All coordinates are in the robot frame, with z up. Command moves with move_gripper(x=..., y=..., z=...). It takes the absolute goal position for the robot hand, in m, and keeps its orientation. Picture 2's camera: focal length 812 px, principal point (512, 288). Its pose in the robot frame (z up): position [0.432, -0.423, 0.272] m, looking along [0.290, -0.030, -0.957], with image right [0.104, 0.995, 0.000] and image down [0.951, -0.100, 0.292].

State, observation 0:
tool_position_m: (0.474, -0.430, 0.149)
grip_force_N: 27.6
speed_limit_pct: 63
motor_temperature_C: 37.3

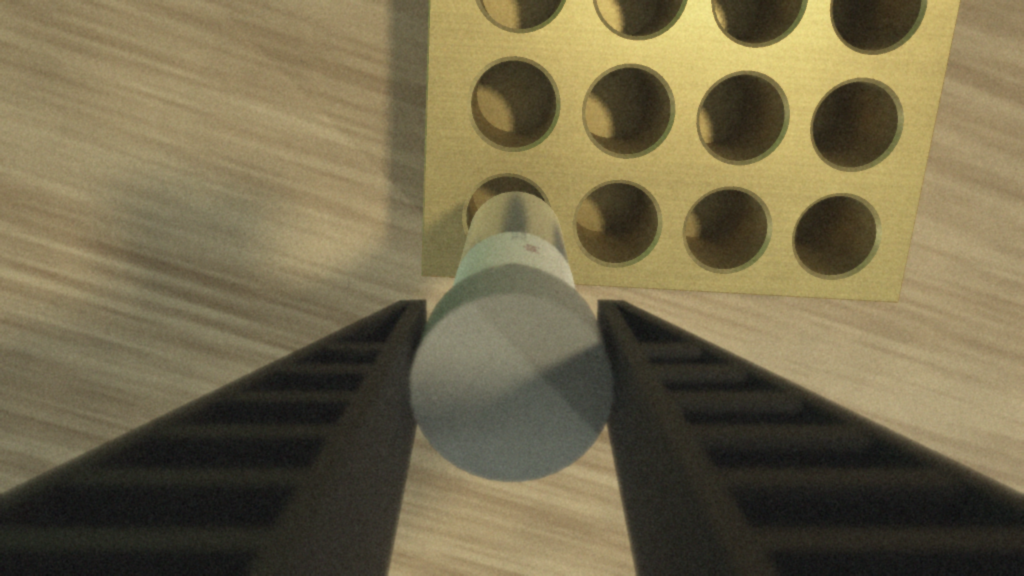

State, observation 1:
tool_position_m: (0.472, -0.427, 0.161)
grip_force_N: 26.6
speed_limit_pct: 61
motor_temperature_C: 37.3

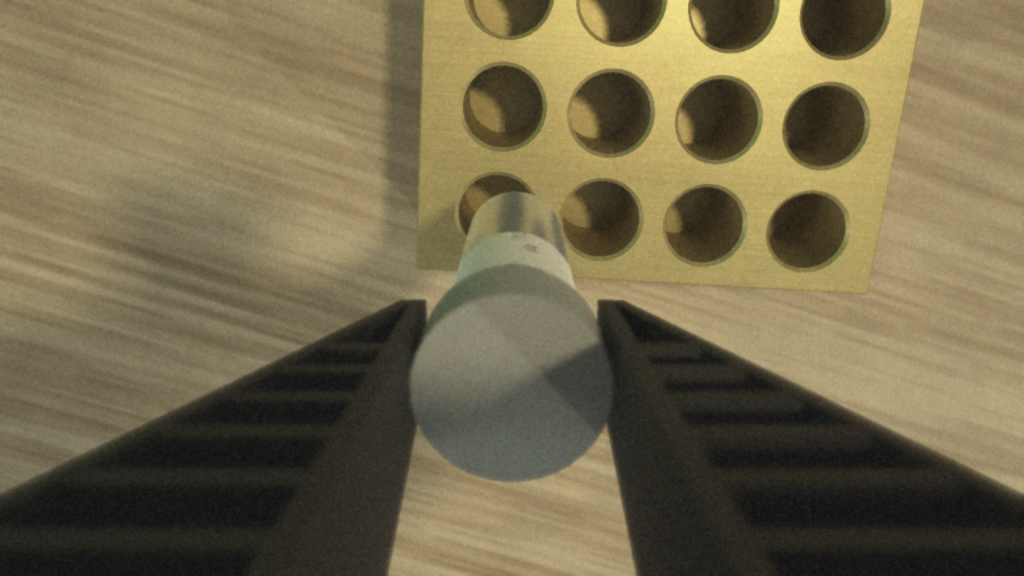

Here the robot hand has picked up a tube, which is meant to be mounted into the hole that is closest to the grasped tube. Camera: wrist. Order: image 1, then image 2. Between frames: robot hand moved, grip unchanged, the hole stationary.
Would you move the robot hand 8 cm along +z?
move_gripper(x=0.472, y=-0.427, z=0.241)

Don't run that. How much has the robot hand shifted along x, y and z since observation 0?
(-0.002, 0.003, 0.012)
